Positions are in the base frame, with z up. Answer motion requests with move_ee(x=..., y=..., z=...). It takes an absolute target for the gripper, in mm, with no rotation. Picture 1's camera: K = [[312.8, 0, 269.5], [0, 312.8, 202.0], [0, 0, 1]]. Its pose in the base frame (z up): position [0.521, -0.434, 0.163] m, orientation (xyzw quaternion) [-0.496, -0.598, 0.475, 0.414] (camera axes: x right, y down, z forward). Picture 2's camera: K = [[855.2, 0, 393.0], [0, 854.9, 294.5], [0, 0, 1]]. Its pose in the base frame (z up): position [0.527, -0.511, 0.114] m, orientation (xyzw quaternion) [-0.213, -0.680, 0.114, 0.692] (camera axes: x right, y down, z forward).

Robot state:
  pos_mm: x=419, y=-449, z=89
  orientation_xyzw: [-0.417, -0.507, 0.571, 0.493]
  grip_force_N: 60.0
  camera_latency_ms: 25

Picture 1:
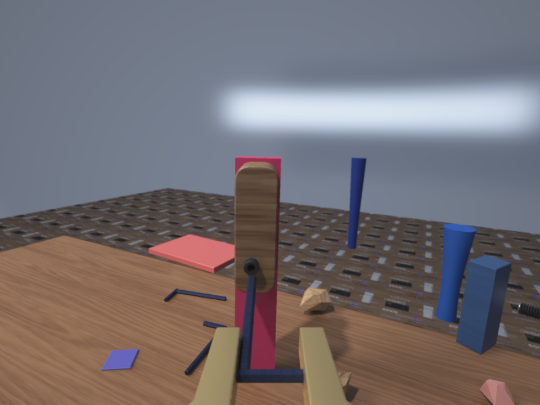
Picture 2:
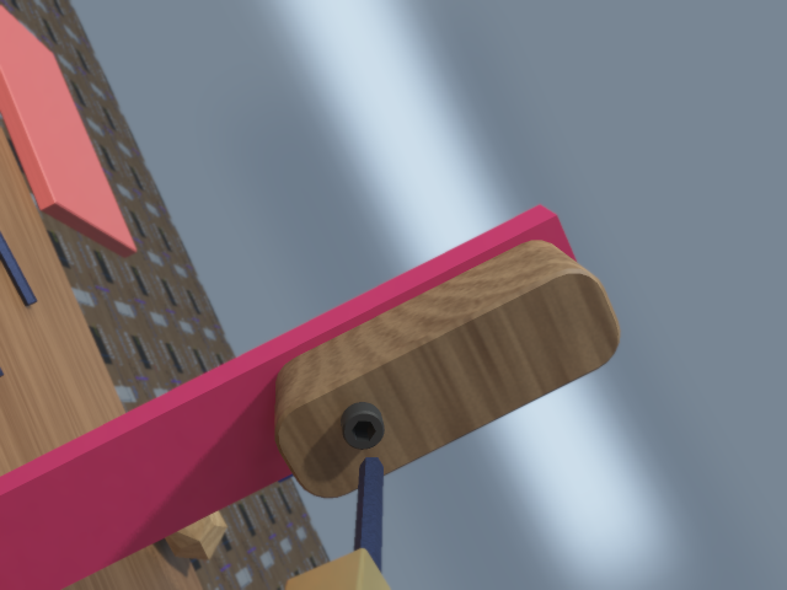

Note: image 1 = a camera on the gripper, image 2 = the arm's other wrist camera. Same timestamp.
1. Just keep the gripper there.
move_ee(x=419, y=-449, z=89)
